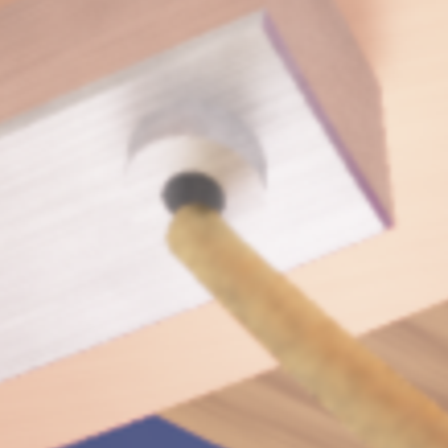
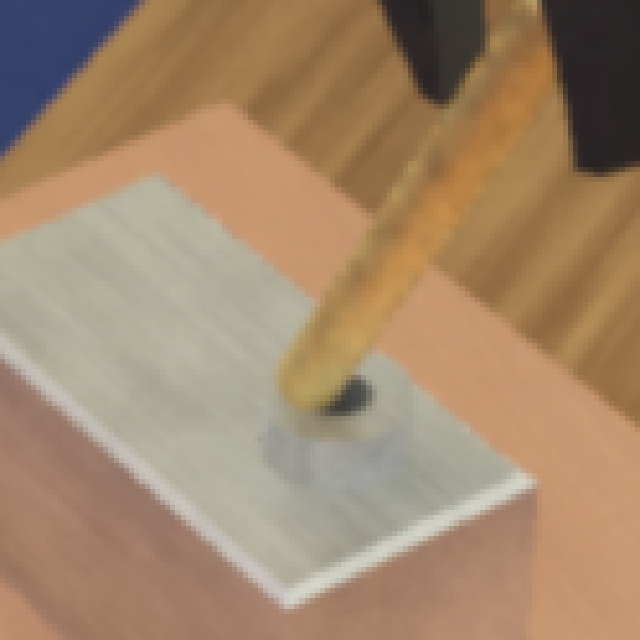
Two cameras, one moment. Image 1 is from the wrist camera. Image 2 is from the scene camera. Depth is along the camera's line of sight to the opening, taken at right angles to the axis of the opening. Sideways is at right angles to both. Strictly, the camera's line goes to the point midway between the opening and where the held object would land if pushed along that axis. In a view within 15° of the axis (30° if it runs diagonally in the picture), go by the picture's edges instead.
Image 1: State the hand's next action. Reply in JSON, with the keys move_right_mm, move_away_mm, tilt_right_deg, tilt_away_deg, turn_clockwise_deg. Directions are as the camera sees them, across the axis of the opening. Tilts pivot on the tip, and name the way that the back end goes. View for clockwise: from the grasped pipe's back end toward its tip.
{"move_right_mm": -0.3, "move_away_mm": -3.3, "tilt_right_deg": -29, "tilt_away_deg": 13, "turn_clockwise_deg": 0}
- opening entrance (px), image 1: (193, 198)
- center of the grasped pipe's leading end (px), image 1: (193, 232)
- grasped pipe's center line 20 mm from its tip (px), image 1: (282, 319)
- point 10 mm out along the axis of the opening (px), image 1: (189, 255)
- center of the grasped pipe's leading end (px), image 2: (308, 379)
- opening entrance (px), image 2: (338, 393)
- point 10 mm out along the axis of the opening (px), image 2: (340, 319)
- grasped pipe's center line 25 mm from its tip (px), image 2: (366, 294)
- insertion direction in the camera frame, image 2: [0.02, 0.84, 0.55]
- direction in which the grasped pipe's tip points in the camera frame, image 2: [-0.18, 0.44, 0.88]
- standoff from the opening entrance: 2.1 mm
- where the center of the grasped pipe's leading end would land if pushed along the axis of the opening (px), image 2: (307, 394)
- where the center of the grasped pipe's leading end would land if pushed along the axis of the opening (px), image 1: (194, 221)
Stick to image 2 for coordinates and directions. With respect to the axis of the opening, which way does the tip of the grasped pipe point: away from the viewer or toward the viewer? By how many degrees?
away, 29 degrees
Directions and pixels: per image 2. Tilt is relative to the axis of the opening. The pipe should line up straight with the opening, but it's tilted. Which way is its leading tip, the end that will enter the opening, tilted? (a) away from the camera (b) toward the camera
a
